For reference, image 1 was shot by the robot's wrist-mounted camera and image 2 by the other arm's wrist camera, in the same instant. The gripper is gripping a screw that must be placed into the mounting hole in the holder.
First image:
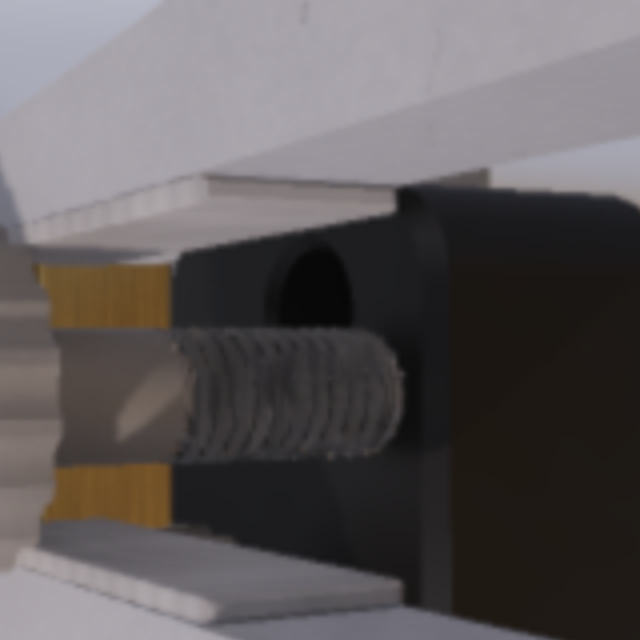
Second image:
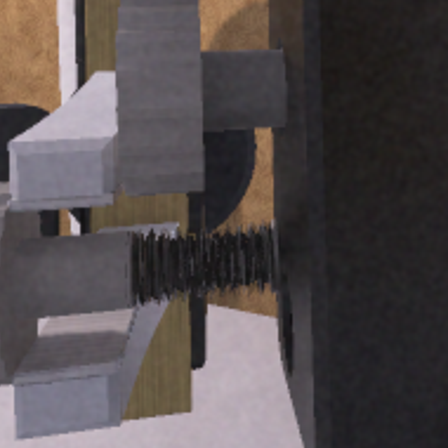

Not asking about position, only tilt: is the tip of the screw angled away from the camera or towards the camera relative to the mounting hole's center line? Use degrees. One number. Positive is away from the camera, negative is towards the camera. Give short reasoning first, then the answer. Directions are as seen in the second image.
If it were straight, the screw would be seen about 85° from end-on
It's seen about 86° from end-on
Its back end leans 86 - 85 = 1° away from the camera, so its tip points towards the camera
=> -1

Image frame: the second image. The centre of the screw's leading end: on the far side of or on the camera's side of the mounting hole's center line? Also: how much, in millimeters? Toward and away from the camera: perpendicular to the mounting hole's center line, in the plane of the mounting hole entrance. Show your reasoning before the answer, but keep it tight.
The second image: tip at [277, 255], mounting hole at [287, 323]
The first image: tip at [363, 392], mounting hole at [306, 312]
Let g be the gap along the axis, d the offset away from the second image's camera, and s the offset downward in the second image
s ≈ -8.4 mm
In the second image it looks 0.7 mm out along the axis: 1.0 g + 0.1 d = 0.7
In the first image it looks -4.4 mm out along the axis: 0.82 g - 0.54 d + 0.19 s = -4.4
Solving: g = 0.2 mm, d = 5.4 mm
=> far side, 5.4 mm
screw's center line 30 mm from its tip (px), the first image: [6, 398]
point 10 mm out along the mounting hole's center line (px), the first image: [200, 311]
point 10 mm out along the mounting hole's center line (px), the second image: [204, 333]
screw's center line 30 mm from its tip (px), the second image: [35, 277]
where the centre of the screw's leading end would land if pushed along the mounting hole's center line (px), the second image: [279, 255]
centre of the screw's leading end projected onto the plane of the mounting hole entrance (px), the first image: [366, 392]
